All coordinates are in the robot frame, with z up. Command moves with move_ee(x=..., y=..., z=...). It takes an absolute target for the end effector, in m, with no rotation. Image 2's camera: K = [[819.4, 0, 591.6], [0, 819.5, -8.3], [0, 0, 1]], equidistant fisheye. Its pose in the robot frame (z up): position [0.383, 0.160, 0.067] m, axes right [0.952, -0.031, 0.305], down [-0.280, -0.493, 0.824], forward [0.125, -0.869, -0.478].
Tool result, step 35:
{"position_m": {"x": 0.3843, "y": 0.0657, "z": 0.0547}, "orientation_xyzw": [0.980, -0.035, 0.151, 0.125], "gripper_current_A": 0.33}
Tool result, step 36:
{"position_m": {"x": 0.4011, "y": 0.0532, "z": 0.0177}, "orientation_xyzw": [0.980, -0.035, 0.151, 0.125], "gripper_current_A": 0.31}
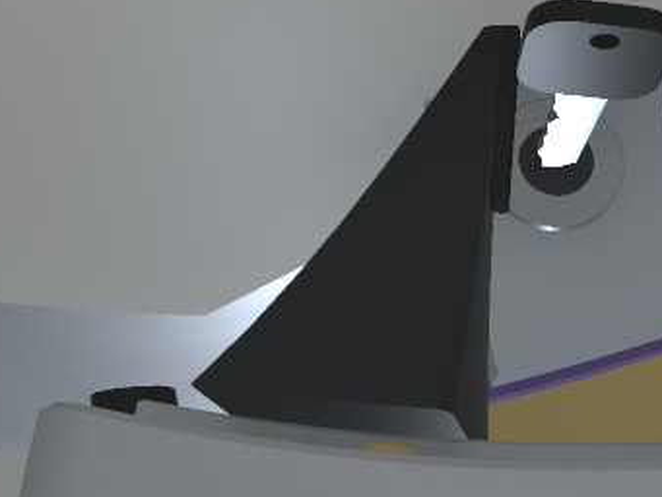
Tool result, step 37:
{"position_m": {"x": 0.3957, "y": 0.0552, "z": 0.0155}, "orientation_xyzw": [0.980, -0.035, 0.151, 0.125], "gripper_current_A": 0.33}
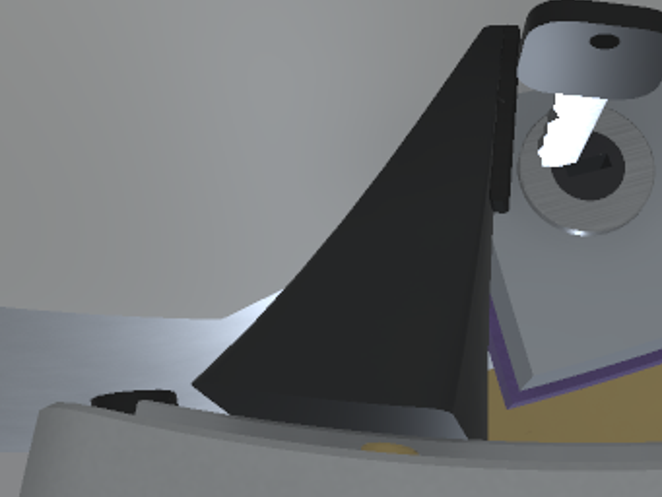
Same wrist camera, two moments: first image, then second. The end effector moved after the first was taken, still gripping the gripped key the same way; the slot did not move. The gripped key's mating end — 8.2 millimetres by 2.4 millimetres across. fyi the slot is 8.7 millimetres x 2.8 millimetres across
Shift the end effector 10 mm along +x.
move_ee(x=0.4057, y=0.0552, z=0.0155)
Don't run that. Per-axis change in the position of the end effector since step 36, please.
{"x": -0.0054, "y": 0.0020, "z": -0.0022}
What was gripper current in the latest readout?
0.33 A
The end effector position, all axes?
{"x": 0.3957, "y": 0.0552, "z": 0.0155}
